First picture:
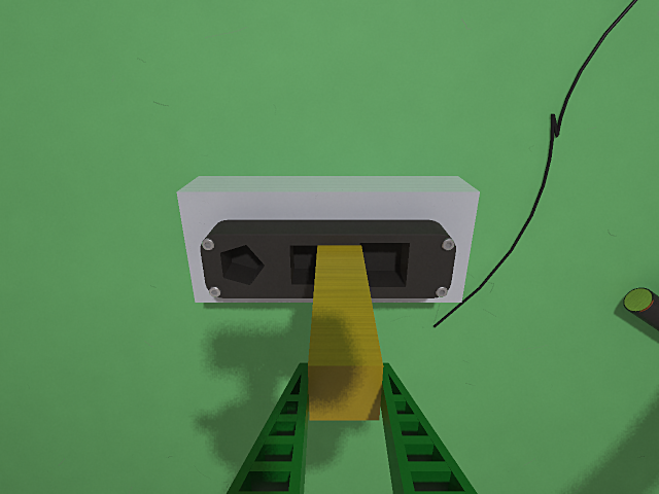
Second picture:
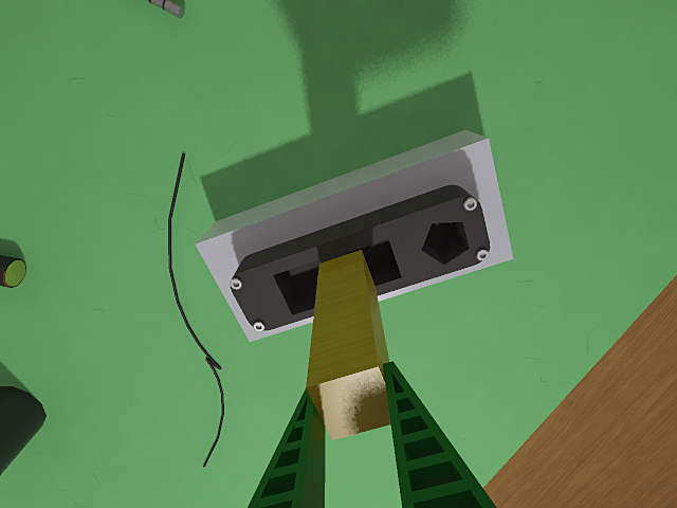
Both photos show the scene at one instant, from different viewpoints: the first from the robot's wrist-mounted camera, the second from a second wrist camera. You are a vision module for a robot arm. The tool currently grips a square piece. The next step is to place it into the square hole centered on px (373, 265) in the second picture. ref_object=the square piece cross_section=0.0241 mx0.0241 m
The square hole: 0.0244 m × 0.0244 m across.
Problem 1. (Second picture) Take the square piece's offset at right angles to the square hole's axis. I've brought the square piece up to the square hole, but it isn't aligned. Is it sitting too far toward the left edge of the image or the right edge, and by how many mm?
The left edge, 15 mm
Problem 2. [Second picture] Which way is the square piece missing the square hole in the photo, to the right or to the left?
It's missing it to the left.
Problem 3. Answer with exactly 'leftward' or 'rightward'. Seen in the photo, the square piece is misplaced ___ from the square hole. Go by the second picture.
leftward
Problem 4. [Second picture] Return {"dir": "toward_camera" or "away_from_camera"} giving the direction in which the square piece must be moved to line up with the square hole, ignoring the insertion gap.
{"dir": "toward_camera"}
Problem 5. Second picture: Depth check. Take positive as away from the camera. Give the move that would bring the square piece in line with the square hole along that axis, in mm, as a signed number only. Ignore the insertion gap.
-4
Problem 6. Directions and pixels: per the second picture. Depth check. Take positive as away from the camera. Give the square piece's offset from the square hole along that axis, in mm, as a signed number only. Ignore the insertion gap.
+4
